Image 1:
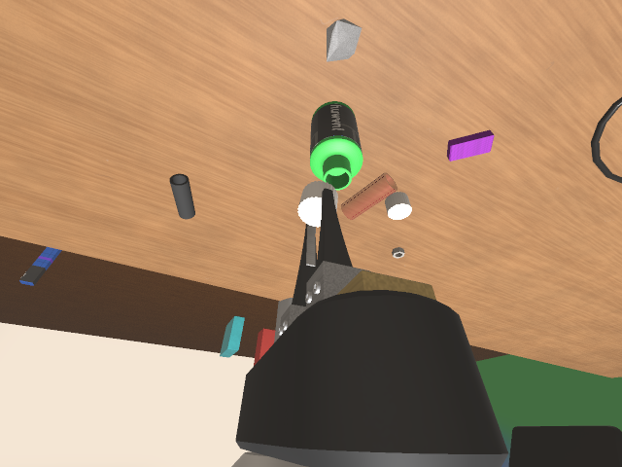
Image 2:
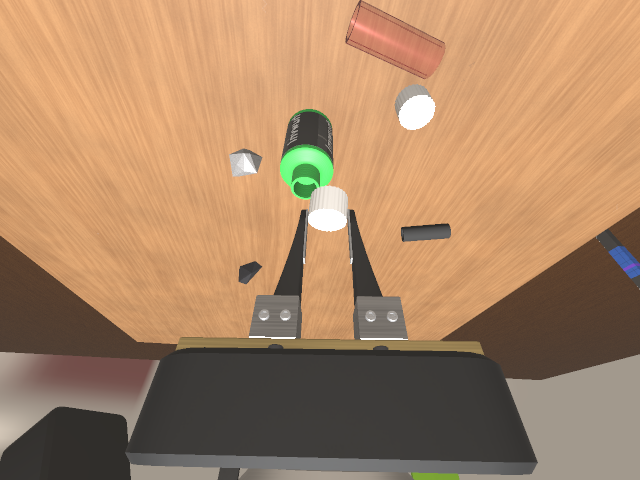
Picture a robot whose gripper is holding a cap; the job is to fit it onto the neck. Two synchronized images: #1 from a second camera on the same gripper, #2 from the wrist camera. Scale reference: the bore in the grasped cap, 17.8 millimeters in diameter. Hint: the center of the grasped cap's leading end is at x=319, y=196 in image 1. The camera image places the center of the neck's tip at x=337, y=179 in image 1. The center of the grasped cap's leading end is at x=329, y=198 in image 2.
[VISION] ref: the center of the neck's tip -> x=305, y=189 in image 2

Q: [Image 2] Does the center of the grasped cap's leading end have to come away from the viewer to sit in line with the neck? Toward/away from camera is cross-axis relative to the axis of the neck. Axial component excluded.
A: No
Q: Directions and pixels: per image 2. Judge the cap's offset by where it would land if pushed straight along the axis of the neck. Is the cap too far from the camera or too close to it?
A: Too far from the camera, by 5 mm.
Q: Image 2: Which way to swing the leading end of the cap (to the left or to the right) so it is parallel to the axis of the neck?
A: Left
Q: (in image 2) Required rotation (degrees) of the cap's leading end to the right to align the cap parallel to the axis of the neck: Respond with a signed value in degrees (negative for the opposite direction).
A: -4
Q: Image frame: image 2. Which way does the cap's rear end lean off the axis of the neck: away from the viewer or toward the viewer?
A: Away
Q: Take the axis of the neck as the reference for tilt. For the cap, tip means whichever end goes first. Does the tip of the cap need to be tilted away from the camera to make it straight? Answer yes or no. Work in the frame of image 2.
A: yes
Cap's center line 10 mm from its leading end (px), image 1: x=318, y=206
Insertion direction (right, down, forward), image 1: [0.02, -0.77, 0.64]
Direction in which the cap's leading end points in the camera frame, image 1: [0.13, -0.68, 0.72]
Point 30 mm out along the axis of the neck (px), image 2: x=301, y=228
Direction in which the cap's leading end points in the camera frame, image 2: [0.09, -0.85, 0.51]
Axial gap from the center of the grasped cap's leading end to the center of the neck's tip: 2 mm
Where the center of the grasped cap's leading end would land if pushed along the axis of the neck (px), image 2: x=329, y=196
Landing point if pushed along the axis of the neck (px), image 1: x=319, y=194
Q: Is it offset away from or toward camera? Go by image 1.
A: Away
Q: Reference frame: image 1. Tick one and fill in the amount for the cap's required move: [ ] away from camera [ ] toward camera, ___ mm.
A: Toward camera, 10 mm
